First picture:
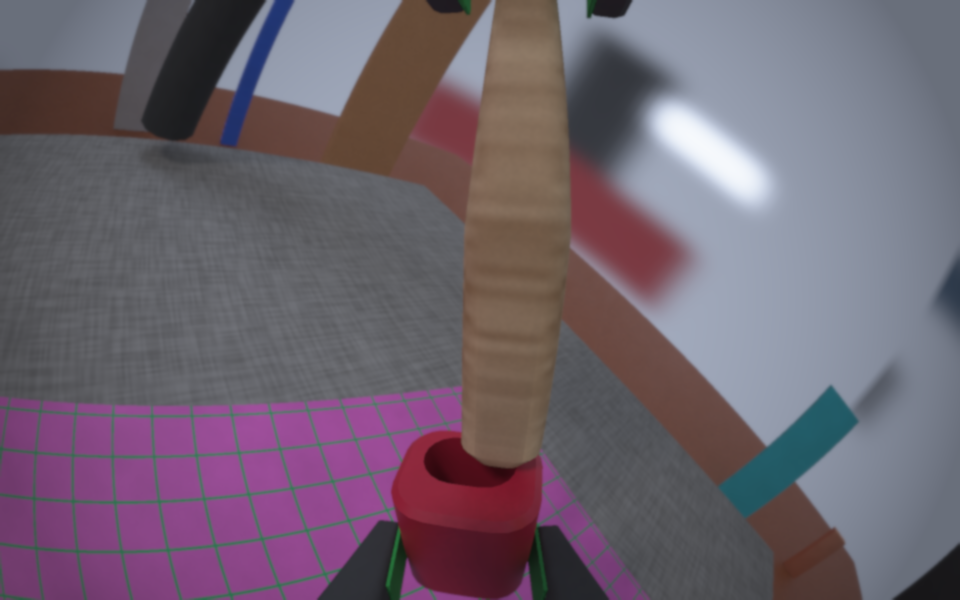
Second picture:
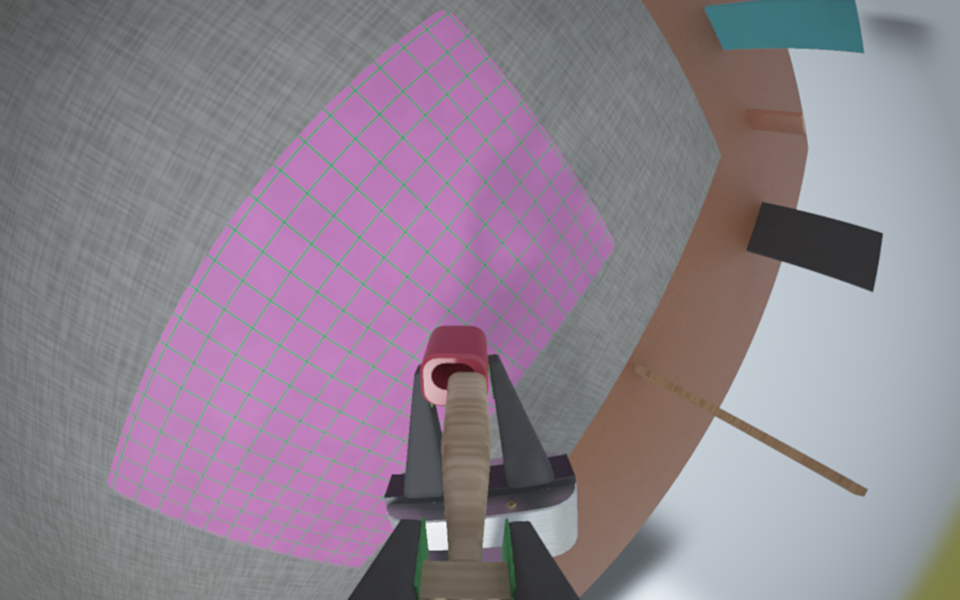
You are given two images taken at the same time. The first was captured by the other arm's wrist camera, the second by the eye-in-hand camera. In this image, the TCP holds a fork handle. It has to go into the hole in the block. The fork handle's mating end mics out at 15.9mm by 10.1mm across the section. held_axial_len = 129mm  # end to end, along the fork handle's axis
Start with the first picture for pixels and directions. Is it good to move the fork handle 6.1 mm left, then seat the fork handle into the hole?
Yes. It's already straight, so go ahead.
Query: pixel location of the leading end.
x=500, y=456
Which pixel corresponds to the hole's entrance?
x=470, y=461
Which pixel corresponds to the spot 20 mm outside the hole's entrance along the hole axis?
x=470, y=384
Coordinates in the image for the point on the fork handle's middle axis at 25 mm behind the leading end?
x=509, y=351
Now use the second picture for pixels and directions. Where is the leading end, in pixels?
x=467, y=378
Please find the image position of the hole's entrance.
x=453, y=376
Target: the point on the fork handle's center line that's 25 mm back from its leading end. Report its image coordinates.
x=466, y=410
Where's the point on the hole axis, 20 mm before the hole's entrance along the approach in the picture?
x=450, y=401
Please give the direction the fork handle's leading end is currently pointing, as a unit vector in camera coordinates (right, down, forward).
[-0.02, -0.27, 0.96]
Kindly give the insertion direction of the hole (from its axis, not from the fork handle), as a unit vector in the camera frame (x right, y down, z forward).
[-0.01, -0.28, 0.96]
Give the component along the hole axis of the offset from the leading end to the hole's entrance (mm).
2.1
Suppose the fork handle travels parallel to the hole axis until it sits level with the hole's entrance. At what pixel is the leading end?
x=467, y=376
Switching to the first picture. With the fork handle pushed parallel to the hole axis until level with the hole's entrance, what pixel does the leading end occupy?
x=499, y=463
